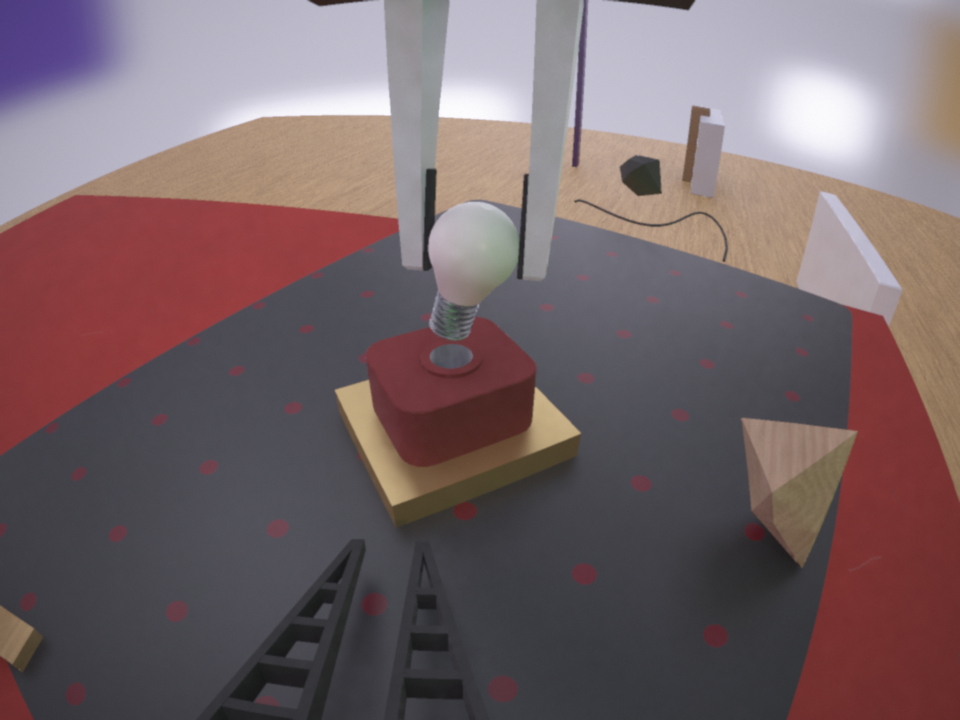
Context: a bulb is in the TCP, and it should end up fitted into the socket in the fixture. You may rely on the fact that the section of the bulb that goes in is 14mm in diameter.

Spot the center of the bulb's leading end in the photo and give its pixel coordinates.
x=449, y=328
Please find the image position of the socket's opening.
x=451, y=355
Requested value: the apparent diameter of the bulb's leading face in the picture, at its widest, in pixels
41 px
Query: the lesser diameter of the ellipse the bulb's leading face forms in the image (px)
23 px
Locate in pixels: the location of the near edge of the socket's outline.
x=451, y=368
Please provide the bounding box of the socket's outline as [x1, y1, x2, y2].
[429, 344, 472, 368]
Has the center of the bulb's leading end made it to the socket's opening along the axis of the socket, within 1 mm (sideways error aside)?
No
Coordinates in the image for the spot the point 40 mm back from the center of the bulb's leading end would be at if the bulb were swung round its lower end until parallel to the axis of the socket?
x=445, y=211
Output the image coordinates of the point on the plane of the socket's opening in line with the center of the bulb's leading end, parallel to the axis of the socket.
x=450, y=358
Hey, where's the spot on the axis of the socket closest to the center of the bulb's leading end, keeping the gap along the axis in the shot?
x=450, y=325
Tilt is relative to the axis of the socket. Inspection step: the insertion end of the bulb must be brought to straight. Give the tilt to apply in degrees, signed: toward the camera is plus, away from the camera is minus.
3.6°
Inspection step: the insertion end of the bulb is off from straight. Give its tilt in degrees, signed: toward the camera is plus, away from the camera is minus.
-3.6°
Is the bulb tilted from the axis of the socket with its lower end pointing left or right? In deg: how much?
Left, 15.5 degrees
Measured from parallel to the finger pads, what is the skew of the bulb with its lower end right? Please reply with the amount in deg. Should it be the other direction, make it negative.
-15.9
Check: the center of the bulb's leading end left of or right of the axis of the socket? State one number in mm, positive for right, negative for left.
-0.4
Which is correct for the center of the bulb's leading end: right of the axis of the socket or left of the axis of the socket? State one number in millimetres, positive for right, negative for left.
-0.4
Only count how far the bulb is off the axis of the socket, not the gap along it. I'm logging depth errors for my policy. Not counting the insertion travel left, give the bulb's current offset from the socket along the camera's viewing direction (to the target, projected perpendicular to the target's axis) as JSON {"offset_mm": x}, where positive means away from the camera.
{"offset_mm": -1.7}
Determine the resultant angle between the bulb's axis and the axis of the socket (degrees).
15.9 degrees
